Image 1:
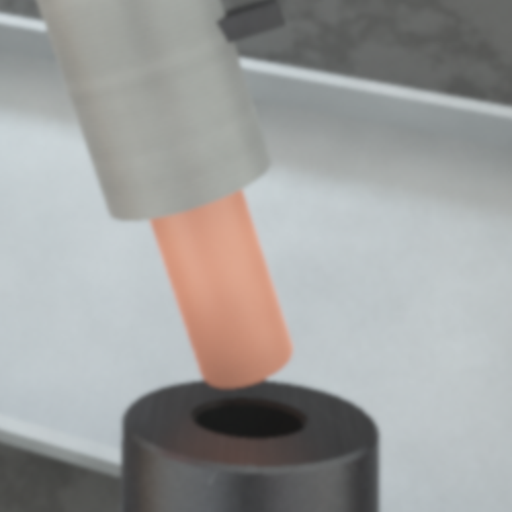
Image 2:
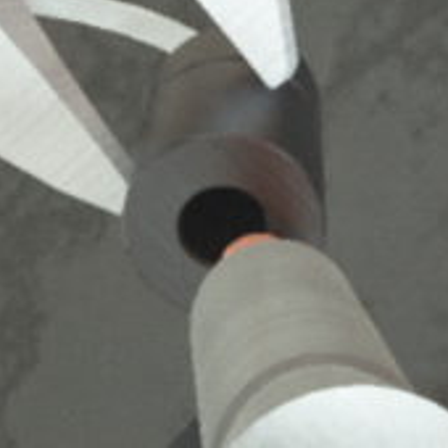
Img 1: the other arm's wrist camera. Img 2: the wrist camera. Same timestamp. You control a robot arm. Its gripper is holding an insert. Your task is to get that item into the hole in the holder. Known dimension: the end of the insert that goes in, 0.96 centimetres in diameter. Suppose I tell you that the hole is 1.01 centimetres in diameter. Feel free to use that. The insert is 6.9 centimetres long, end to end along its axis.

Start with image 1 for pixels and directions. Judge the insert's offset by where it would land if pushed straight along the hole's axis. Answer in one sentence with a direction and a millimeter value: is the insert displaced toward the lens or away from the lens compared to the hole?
It is displaced 6 mm away from the lens.
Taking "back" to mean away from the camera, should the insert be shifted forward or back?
forward
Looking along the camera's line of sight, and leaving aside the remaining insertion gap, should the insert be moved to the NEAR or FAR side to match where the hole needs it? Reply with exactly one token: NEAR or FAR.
NEAR
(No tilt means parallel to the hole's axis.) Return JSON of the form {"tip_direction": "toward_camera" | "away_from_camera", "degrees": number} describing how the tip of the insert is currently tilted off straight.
{"tip_direction": "away_from_camera", "degrees": 9.9}
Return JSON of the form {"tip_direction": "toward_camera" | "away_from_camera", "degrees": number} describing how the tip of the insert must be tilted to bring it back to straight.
{"tip_direction": "toward_camera", "degrees": 9.9}
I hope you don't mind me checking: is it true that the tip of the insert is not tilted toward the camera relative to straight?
Yes
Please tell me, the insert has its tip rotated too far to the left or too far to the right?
Too far to the right.
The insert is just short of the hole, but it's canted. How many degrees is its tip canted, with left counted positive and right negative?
-18.0°
